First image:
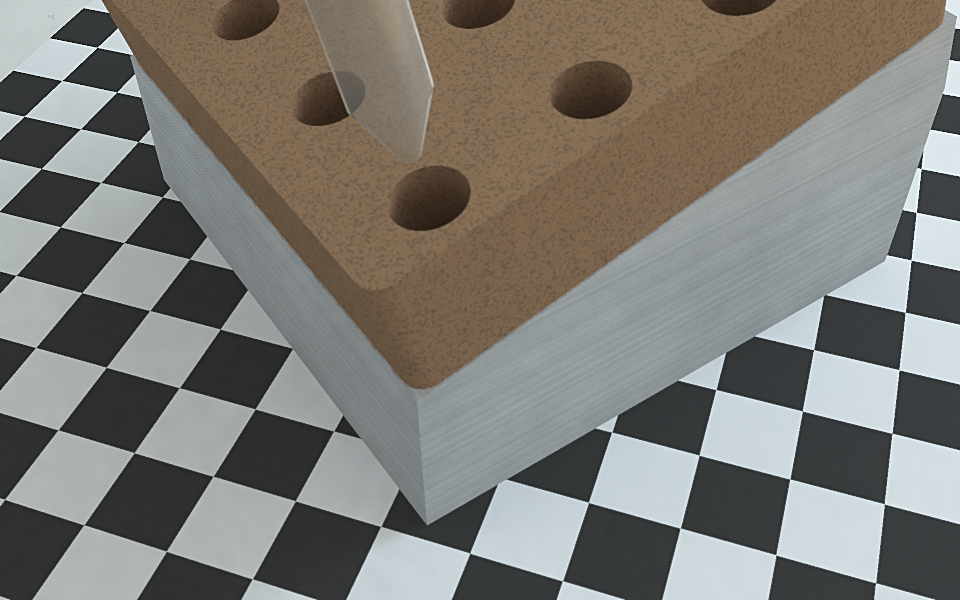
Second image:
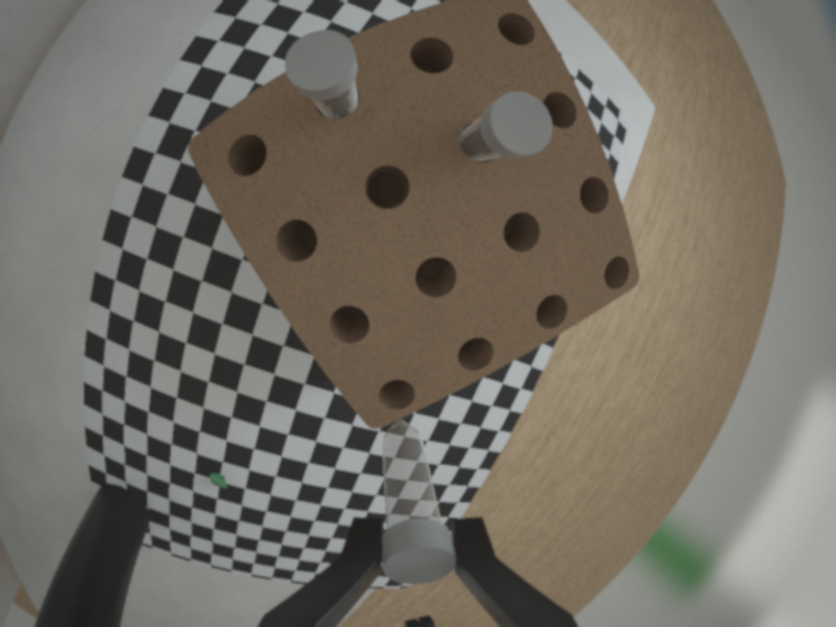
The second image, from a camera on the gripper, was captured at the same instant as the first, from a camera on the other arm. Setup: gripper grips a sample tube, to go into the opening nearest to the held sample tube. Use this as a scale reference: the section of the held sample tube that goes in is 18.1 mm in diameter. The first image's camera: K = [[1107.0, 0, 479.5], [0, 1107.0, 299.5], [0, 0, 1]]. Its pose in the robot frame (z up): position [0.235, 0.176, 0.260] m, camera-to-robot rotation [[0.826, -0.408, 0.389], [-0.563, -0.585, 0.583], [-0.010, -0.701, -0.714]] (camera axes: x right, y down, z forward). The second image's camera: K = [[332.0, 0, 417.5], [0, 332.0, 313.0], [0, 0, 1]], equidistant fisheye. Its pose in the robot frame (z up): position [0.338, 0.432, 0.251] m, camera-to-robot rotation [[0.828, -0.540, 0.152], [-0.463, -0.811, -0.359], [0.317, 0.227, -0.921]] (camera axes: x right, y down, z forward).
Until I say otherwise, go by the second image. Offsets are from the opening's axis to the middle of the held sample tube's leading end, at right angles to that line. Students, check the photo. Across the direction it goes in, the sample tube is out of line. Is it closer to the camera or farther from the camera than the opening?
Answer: Farther

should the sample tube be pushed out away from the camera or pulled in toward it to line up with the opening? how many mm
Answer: pulled in toward the camera, 5 mm

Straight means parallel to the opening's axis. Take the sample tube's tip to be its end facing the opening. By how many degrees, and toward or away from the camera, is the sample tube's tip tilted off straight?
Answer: 6.5 degrees, away from the camera.

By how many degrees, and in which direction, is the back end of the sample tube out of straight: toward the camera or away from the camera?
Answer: 6.5°, toward the camera
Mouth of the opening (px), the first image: [428, 197]
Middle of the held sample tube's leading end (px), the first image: [410, 156]
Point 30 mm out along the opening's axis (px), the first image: [393, 100]
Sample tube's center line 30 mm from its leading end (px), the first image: [369, 36]
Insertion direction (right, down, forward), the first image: [0.20, 0.59, 0.78]
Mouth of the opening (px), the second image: [397, 395]
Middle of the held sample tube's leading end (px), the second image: [400, 423]
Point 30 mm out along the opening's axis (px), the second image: [401, 431]
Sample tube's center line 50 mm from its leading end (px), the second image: [409, 494]
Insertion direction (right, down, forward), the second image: [-0.11, -0.35, 0.93]
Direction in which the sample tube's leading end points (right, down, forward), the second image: [-0.11, -0.24, 0.96]
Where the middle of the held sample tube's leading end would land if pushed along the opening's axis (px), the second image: [397, 402]
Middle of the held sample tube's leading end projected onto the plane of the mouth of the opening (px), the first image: [431, 212]

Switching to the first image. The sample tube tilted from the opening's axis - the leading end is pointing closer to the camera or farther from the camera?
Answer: Closer

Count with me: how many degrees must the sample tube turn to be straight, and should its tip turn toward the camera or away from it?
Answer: 6.4 degrees, away from the camera.
